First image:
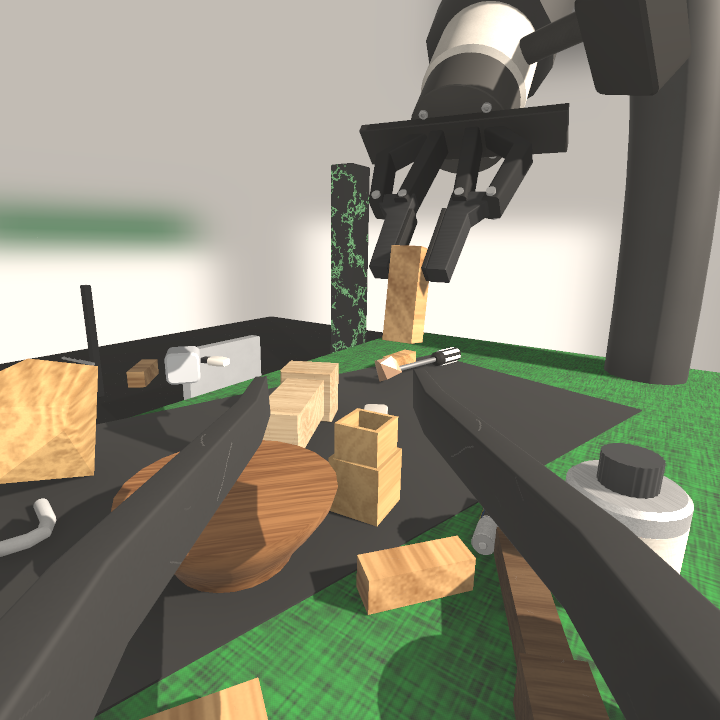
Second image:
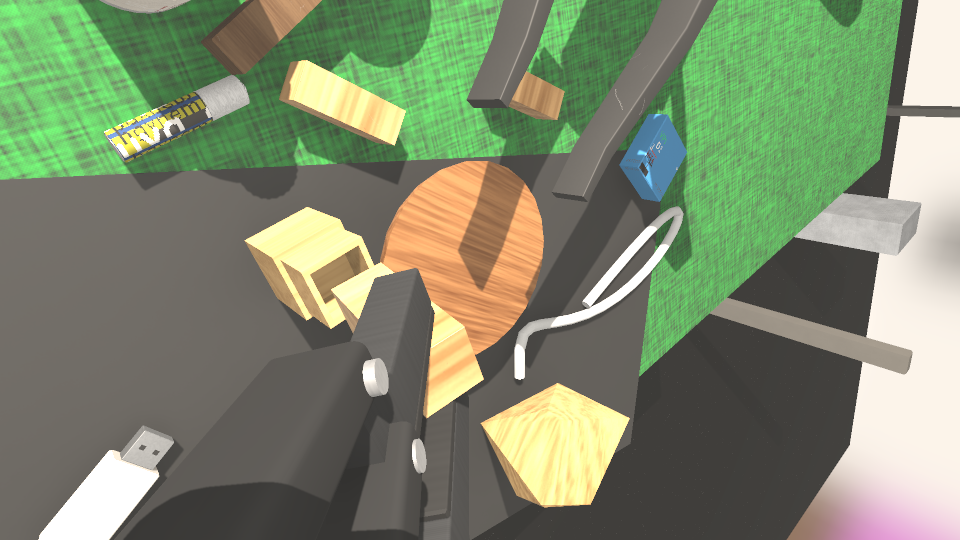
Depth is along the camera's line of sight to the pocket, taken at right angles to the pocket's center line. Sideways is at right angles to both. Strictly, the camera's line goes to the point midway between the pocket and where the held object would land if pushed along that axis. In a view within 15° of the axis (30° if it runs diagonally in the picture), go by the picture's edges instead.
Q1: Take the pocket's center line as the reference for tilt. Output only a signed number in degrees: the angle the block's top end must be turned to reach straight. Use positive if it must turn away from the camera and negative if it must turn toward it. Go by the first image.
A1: -7
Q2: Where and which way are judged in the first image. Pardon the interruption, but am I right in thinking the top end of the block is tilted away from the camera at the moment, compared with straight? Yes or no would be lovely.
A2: Yes
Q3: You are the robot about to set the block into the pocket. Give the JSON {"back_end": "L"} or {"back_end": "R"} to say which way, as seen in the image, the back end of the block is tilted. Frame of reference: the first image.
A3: {"back_end": "R"}
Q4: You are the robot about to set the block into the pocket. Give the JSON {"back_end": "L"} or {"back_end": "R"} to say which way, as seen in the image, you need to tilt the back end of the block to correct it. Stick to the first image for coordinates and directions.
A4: {"back_end": "L"}
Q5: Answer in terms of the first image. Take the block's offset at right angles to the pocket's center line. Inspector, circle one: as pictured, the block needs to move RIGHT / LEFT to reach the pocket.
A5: Left
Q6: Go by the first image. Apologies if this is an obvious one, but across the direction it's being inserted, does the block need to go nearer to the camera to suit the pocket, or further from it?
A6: nearer
